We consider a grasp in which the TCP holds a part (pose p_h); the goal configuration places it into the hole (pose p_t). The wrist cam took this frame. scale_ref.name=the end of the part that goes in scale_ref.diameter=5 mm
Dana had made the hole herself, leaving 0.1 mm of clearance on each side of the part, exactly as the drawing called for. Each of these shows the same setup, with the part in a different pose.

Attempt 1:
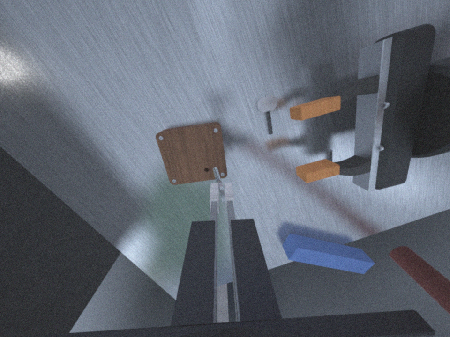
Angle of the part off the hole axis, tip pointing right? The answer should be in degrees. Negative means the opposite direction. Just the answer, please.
-13

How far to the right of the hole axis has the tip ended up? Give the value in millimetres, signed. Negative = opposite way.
+9
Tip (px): (215, 168)

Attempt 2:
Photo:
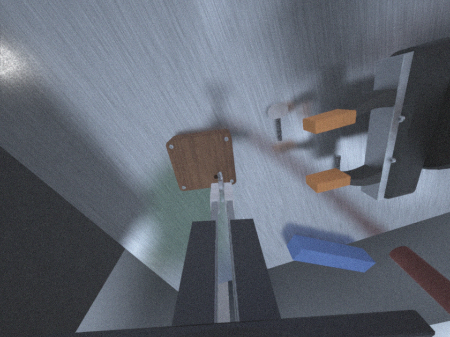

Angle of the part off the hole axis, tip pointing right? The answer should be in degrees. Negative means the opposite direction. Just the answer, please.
-2

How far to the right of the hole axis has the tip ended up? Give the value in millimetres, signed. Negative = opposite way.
+4
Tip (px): (219, 173)

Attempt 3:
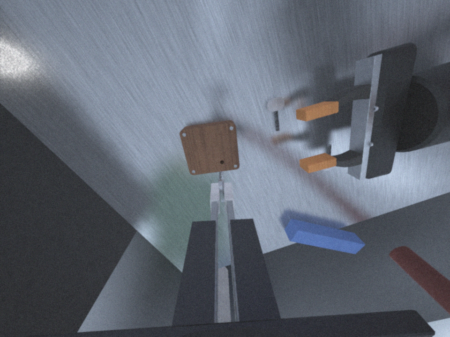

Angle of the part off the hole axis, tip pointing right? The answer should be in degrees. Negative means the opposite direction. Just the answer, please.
+1

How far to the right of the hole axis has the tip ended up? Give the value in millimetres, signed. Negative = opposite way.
-1
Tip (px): (221, 173)

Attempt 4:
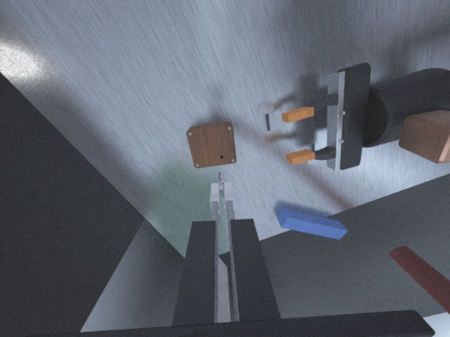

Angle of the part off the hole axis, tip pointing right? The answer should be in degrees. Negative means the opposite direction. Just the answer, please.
-1

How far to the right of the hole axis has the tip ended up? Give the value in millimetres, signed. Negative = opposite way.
-3
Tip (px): (220, 173)

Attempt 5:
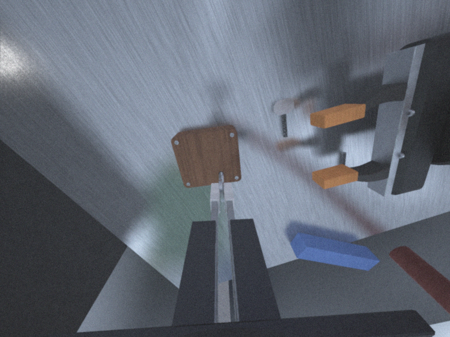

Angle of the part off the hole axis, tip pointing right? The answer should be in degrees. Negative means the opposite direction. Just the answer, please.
0

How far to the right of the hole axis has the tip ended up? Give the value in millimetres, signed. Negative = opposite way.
0
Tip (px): (221, 173)

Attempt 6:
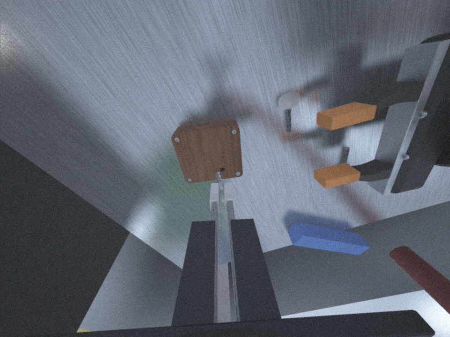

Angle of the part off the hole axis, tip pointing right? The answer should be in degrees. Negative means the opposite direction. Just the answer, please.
-6

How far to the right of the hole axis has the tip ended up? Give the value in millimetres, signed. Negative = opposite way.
-5
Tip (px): (217, 173)

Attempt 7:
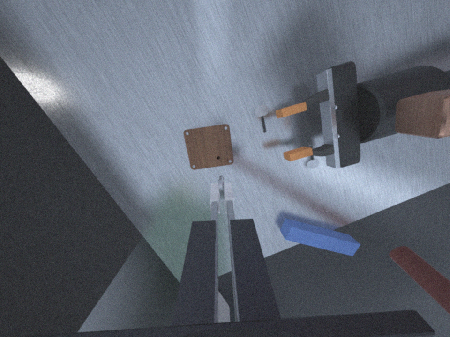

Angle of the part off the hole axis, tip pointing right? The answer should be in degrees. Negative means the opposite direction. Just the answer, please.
+1

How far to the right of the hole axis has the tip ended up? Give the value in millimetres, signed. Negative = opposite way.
+3
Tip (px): (221, 177)

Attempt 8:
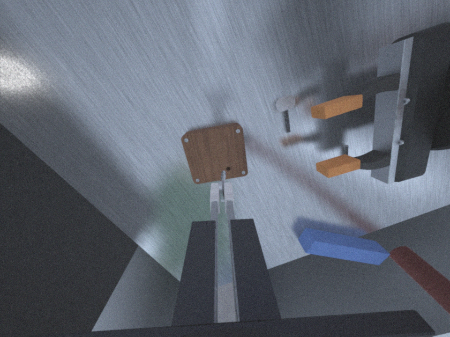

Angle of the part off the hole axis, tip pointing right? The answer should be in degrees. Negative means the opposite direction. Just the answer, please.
+5

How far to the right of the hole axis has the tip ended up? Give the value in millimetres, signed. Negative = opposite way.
-6
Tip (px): (223, 172)
